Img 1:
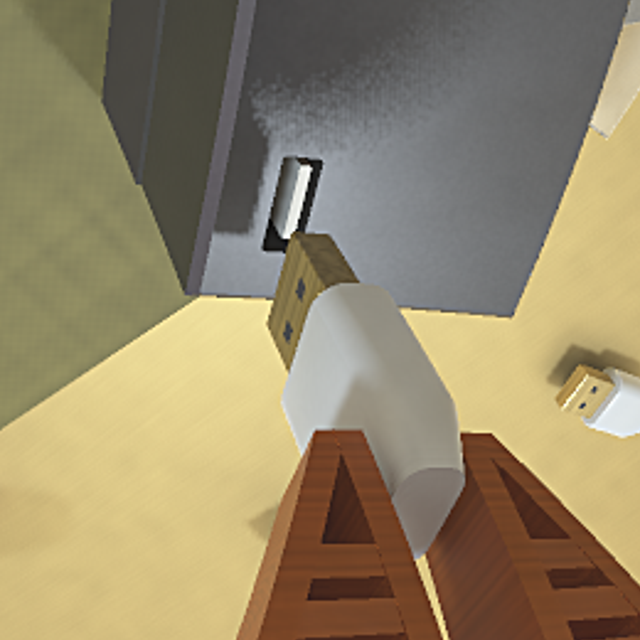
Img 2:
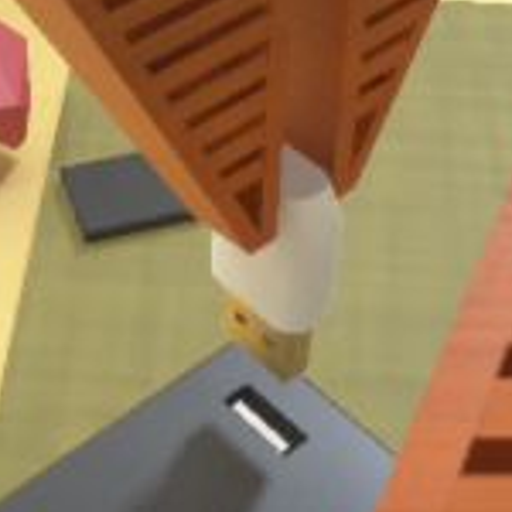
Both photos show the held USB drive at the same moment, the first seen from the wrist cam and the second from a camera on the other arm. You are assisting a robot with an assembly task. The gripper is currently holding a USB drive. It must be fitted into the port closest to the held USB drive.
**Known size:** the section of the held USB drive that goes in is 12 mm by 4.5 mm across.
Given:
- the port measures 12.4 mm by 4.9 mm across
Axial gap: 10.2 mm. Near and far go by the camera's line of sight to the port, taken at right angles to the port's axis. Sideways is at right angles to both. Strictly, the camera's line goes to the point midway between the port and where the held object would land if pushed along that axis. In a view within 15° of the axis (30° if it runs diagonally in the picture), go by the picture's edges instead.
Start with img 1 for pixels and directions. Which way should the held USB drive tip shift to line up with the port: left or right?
Right

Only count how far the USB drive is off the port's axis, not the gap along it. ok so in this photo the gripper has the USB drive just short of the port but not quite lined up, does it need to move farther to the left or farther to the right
farther to the right

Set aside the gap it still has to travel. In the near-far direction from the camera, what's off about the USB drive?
It's too far from the camera.
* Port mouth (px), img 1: [292, 206]
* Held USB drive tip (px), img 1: [297, 280]
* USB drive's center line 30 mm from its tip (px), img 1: [400, 490]
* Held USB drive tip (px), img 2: [264, 349]
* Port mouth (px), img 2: [265, 419]
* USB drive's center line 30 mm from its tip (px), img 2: [279, 186]
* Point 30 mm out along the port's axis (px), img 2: [280, 269]
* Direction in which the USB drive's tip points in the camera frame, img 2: [0.02, 0.71, 0.70]
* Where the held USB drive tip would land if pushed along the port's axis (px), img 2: [259, 396]
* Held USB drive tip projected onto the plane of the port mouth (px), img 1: [269, 229]

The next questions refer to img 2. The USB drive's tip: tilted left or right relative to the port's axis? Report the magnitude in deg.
0°
